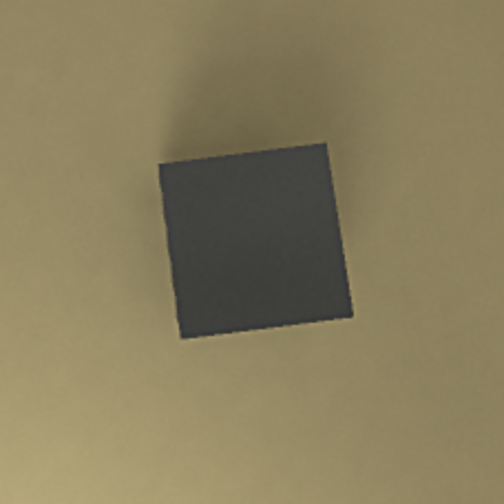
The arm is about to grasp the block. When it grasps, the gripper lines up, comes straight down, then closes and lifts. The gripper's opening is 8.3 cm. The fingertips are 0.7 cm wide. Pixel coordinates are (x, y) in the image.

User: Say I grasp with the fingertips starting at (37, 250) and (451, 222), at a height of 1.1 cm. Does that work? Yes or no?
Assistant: Yes
